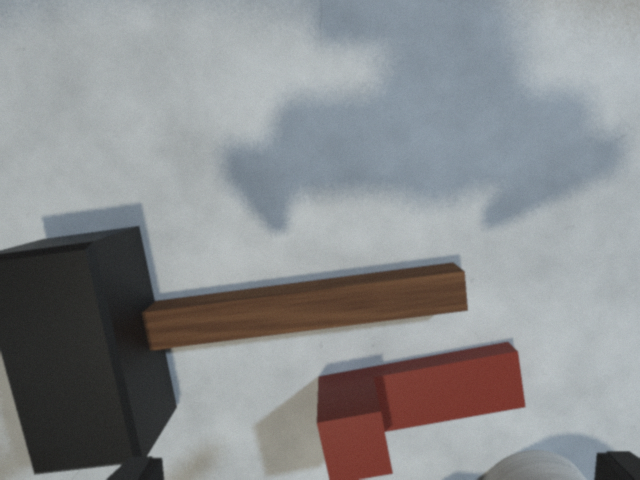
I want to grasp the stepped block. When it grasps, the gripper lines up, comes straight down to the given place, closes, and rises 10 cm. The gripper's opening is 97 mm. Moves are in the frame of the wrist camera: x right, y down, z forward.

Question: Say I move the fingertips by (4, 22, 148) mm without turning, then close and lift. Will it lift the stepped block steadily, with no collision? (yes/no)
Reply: no

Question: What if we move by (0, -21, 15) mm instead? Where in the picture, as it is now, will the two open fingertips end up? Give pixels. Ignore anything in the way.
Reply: (184, 367) and (558, 361)

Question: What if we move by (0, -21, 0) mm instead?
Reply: (165, 385) and (593, 378)

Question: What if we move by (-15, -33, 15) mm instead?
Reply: (127, 320) and (499, 314)

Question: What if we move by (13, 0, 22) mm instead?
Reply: (238, 434) and (591, 430)

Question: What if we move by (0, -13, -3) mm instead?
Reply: (161, 424) and (603, 419)
